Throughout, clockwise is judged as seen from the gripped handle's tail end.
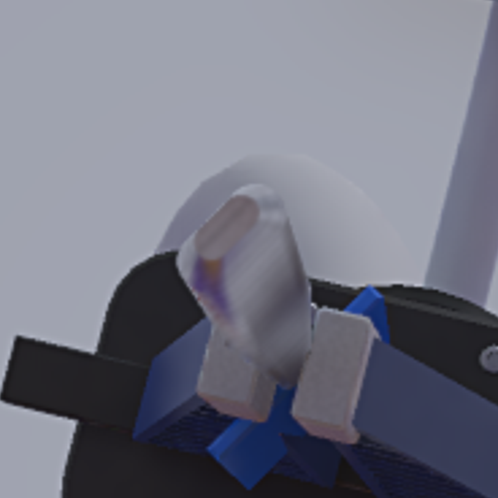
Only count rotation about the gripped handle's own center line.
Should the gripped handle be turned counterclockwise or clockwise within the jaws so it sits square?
Clockwise
